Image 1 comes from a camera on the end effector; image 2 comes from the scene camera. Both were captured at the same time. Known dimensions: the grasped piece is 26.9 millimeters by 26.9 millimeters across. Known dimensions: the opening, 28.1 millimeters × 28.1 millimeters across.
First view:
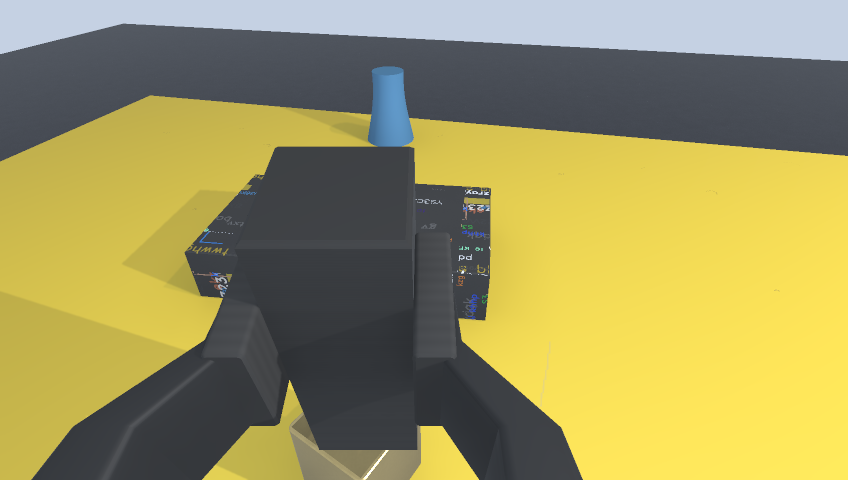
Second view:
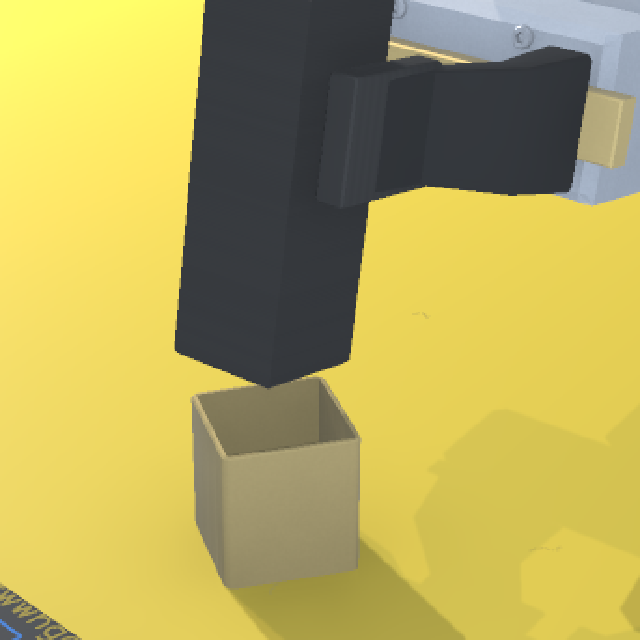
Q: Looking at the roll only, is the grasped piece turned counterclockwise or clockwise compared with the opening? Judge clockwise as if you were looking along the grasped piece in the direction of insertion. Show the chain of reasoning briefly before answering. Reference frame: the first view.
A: Across its leading end, its midline runs from (330, 404) to (414, 404)
Matched to the opening, that would run from (340, 382) to (406, 428)
So it's rolled about 34° counterclockwise
Answer: counterclockwise
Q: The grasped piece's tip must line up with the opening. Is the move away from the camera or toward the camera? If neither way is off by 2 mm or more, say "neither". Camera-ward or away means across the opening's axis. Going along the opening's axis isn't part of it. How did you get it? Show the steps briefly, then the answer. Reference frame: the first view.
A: The first view: leading end at (372, 404), opening at (355, 416)
The second view: leading end at (261, 359), opening at (274, 415)
Let g be the gap along the axis, d the offset away from the first view's camera, and s the offset to the right in the first view
s ≈ 5.4 mm
In the first view it looks 2.2 mm out along the axis: 0.57 g + 0.82 d - 0.02 s = 2.2
In the second view it looks 12.3 mm out along the axis: 0.87 g - 0.43 d + 0.23 s = 12.3
Solving: g = 10.5 mm, d = -4.5 mm
Answer: away
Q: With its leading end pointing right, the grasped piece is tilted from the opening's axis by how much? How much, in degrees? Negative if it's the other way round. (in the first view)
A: 2
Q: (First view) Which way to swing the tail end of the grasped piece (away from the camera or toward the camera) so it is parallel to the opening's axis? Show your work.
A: If it were straight, the grasped piece would be seen about 35° from end-on
It's seen about 26° from end-on
Its tail end leans 35 - 26 = 9° toward the camera, so its leading end points away from the camera
Answer: away
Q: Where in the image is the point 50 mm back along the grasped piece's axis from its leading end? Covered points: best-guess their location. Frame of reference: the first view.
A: (354, 301)
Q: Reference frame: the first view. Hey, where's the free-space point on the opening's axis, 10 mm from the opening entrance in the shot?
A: (353, 396)
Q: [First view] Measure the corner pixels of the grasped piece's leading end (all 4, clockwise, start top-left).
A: (336, 366), (415, 366), (413, 447), (323, 447)
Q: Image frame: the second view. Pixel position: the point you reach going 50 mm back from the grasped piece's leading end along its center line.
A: (285, 132)
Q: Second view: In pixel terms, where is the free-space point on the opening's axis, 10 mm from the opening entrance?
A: (274, 375)
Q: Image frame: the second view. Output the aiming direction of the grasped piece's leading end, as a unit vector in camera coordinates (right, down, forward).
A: [-0.06, 0.90, 0.42]
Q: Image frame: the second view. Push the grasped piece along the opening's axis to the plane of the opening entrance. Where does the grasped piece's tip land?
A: (261, 401)
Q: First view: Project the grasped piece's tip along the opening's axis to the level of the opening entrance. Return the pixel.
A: (374, 425)
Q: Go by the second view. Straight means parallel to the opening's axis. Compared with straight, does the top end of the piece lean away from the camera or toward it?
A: away
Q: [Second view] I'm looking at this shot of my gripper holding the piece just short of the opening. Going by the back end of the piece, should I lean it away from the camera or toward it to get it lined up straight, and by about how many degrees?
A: Toward the camera, 8°
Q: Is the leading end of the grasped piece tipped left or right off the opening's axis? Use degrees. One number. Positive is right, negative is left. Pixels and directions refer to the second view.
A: -6
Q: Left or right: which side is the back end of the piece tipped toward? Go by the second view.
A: Right
